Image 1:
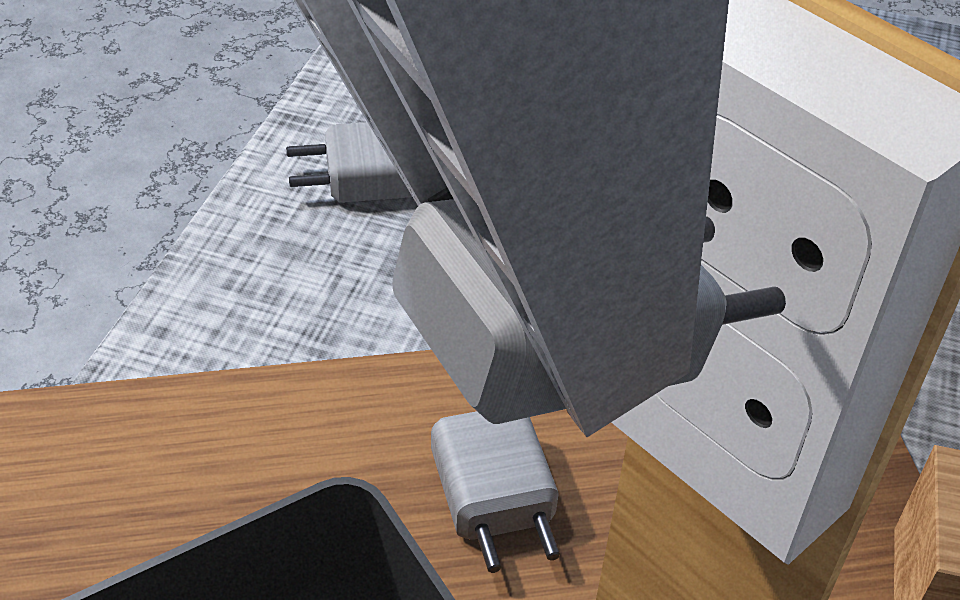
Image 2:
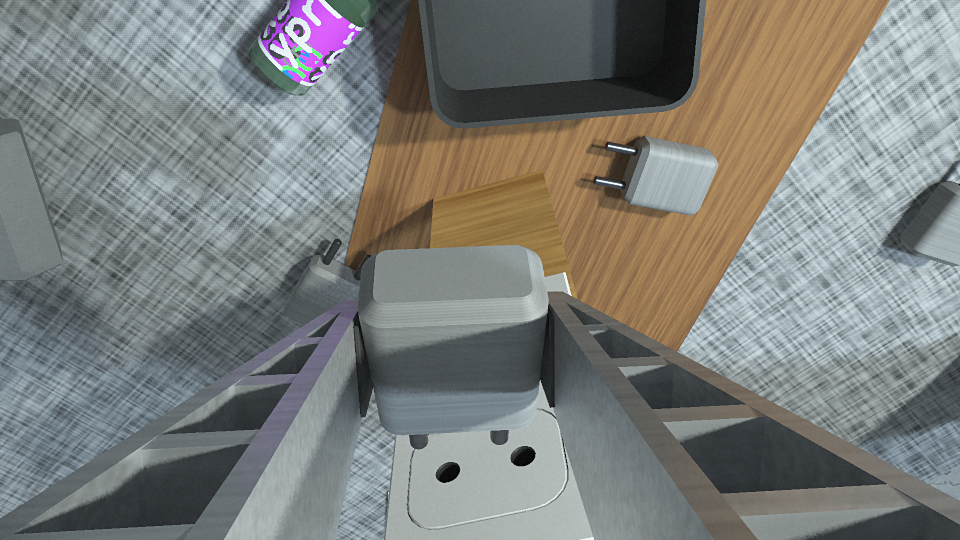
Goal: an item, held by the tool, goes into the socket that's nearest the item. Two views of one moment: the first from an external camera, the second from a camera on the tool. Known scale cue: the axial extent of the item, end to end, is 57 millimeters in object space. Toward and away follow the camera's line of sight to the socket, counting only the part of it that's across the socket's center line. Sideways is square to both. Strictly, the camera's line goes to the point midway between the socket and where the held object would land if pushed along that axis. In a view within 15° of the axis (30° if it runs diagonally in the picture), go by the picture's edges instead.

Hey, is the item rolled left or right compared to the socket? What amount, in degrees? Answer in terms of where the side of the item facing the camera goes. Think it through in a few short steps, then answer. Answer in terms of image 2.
Across its leading end, its midline runs from (410, 442) to (508, 437)
Matched to the socket, that would run from (410, 442) to (508, 437)
So it's rolled about 0°
=> 0 degrees
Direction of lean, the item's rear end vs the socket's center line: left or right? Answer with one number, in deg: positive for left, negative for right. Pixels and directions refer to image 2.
-11
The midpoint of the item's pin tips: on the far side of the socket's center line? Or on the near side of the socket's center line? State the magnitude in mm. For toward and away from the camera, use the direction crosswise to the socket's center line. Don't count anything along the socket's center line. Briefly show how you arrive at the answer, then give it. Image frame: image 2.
Image 2: leading end at (459, 440), socket at (485, 464)
Image 1: leading end at (742, 263), socket at (761, 224)
Let g be the gap along the axis, d the offset away from image 2's camera, and s the offset to the right in image 2
s ≈ -3.5 mm
In image 2 it looks 7.4 mm out along the axis: 0.69 g + 0.73 d + 0.01 s = 7.4
In image 1 it looks 3.3 mm across the axis (down is positive): 0.71 d - 0.71 s = 3.3
Solving: g = 9.6 mm, d = 1.1 mm
=> far side, 1.1 mm
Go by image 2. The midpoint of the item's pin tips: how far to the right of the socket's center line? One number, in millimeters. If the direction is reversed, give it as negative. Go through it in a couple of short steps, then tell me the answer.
Leading end at (459, 440), socket at (485, 464)
Gap along the axis ≈ 9.7 mm
Pushed straight in, it lands at (470, 466)
Its miss has a component of 14.5 px left
Scale that way ≈ 4.12 px/mm
Offset = 14.5 / 4.12 = 3.5 mm
=> -3.5
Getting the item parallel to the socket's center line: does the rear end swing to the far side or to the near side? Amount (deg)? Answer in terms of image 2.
far side, 17 degrees
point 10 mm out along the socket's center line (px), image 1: (723, 251)
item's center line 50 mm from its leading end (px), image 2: (453, 298)
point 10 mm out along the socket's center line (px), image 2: (474, 436)
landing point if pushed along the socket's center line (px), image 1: (779, 237)
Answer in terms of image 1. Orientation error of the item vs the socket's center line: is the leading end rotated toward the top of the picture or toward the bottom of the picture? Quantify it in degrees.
down, 19 degrees
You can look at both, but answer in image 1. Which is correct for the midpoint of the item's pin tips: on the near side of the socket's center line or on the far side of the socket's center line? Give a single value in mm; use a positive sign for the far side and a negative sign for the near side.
-1.7
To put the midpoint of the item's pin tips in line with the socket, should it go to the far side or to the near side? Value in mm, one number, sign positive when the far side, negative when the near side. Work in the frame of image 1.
1.7
